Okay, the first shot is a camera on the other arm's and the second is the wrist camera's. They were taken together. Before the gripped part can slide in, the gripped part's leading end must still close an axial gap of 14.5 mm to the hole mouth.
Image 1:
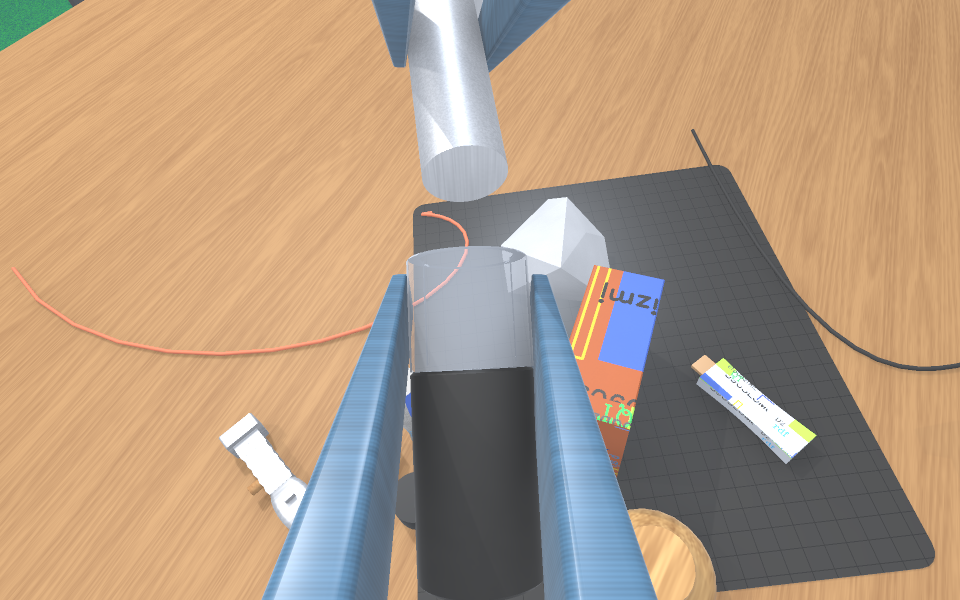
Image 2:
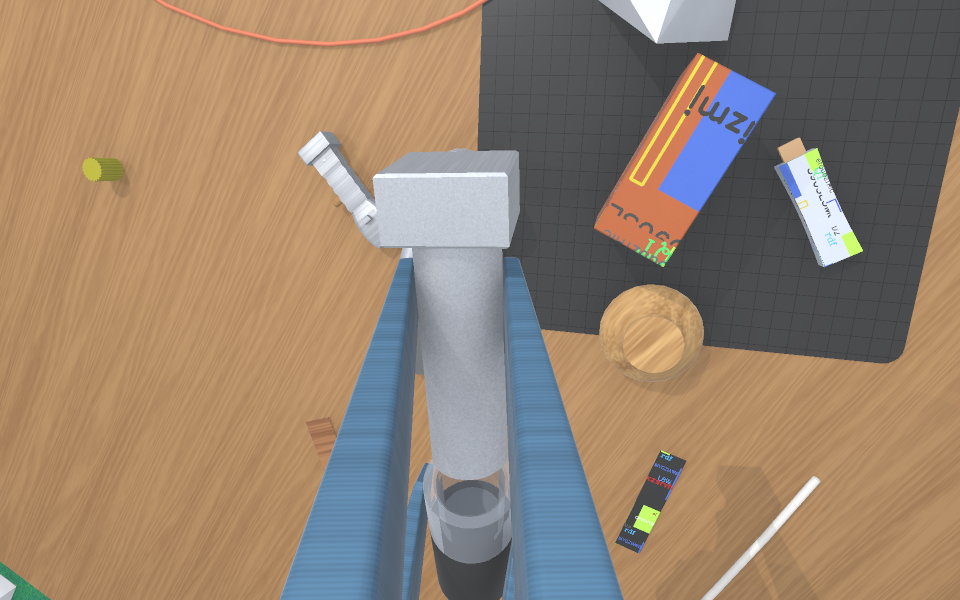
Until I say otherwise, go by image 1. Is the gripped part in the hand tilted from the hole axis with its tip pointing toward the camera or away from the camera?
Toward

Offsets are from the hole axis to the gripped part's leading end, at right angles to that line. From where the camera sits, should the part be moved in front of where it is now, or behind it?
behind

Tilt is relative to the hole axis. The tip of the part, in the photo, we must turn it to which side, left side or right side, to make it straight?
left

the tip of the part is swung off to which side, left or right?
right
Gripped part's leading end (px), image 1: (465, 175)
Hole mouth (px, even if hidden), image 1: (466, 258)
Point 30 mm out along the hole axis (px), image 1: (458, 97)
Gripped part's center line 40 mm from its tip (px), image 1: (441, 24)
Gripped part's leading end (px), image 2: (470, 453)
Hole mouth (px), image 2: (470, 480)
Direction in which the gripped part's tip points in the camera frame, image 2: [0.04, 0.91, 0.40]
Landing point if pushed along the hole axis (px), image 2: (471, 488)
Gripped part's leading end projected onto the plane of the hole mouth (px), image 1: (469, 256)
